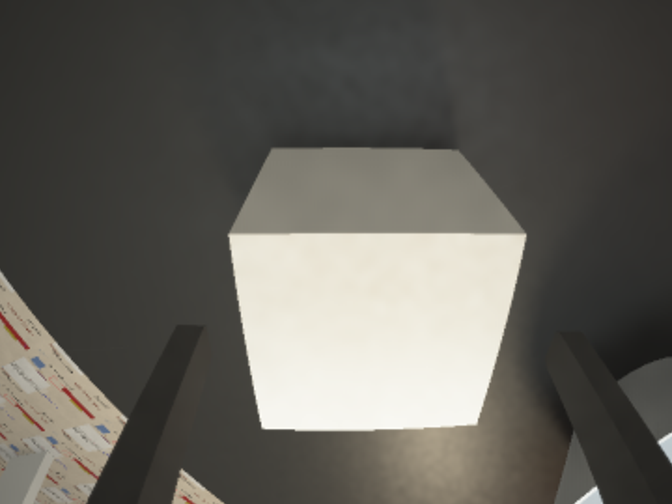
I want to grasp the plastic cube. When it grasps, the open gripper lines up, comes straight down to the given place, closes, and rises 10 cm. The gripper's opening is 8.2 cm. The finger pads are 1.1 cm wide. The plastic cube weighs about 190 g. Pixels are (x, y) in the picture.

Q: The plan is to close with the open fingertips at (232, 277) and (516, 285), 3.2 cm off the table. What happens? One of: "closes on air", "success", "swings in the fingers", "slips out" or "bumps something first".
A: success
